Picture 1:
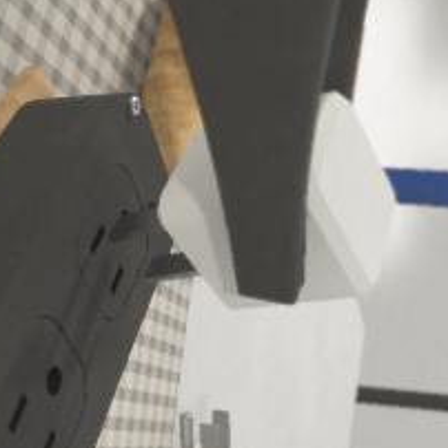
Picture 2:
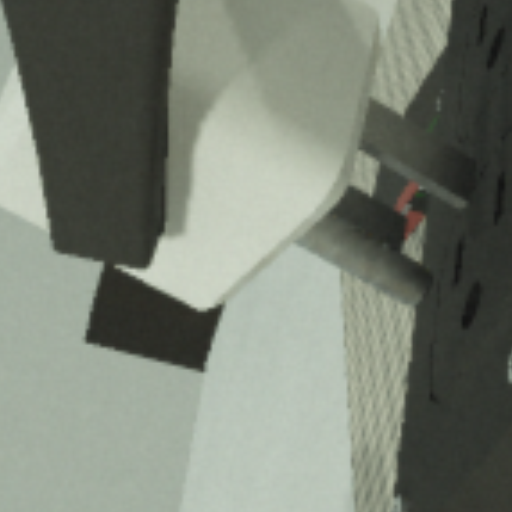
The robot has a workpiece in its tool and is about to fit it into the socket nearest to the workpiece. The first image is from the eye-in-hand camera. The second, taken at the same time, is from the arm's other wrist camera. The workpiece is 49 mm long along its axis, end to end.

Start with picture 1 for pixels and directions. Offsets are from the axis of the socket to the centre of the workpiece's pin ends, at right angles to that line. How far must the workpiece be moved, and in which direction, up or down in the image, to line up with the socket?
2 mm down
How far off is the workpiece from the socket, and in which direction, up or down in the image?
2 mm up
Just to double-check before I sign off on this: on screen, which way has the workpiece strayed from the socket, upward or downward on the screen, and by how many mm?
Upward, 2 mm
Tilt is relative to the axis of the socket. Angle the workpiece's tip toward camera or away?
toward
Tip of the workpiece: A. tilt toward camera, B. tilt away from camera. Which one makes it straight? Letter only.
A
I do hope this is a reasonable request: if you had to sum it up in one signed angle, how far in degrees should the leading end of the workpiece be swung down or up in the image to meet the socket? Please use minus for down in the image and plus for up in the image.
+10.0°
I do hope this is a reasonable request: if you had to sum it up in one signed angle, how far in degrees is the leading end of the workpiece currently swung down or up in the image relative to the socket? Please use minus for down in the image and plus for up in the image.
-10.0°
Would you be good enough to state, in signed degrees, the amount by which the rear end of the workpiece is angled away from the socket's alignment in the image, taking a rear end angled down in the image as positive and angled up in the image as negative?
-10.0°
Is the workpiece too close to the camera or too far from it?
Too close
